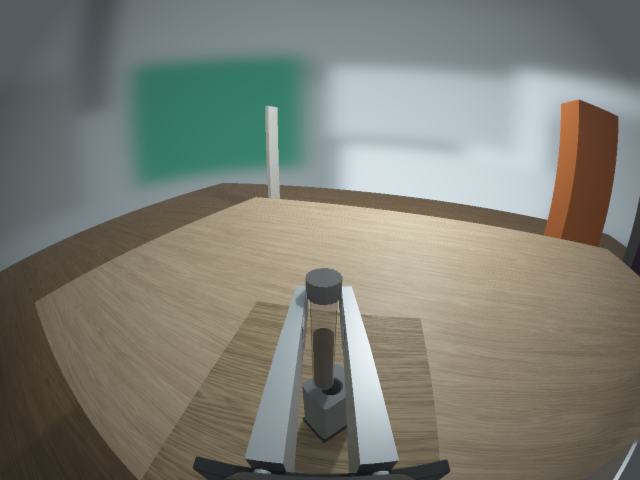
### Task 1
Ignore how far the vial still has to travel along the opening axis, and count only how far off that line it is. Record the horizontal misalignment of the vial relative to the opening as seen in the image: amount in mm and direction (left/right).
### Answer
7 mm left
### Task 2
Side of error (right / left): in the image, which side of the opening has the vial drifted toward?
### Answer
Left
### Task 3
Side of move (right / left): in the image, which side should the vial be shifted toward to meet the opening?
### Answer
Right
